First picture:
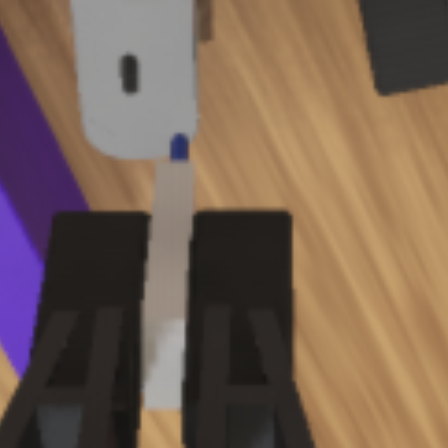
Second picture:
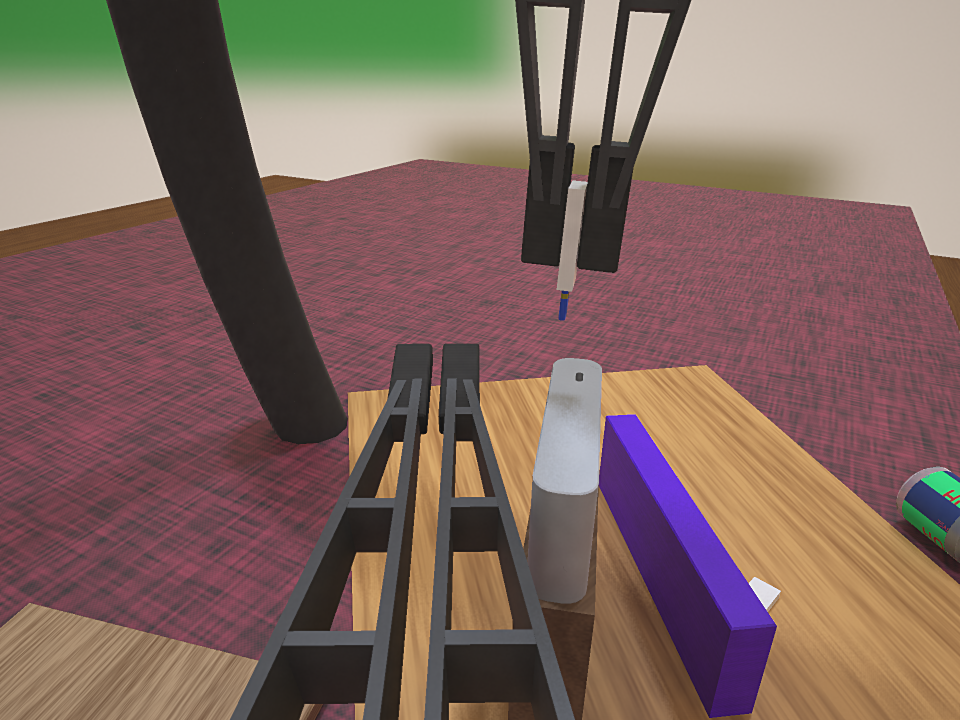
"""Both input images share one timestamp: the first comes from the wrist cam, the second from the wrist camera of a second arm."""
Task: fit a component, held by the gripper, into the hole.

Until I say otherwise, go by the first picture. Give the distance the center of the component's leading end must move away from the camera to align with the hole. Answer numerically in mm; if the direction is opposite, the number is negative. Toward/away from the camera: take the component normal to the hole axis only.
1.4
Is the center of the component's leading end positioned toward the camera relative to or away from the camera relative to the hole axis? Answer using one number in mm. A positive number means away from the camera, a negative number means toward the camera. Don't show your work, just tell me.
-1.4
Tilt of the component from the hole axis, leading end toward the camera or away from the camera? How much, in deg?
Toward, 0.3 degrees
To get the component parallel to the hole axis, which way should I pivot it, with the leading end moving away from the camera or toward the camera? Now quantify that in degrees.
Away, 0.3 degrees
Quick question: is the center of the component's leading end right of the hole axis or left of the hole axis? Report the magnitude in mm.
Right, 5.9 mm
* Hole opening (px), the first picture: [129, 74]
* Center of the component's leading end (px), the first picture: [179, 152]
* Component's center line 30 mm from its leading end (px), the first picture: [166, 328]
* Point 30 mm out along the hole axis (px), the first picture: [124, 226]
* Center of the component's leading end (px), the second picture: [562, 317]
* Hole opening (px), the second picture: [579, 376]
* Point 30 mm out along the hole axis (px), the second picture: [588, 275]
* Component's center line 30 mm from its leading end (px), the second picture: [576, 206]
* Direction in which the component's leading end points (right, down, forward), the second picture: [-0.06, 0.90, 0.43]
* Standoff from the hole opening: 18.1 mm
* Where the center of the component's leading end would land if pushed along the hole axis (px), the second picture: [557, 376]
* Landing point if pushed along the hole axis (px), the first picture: [179, 65]
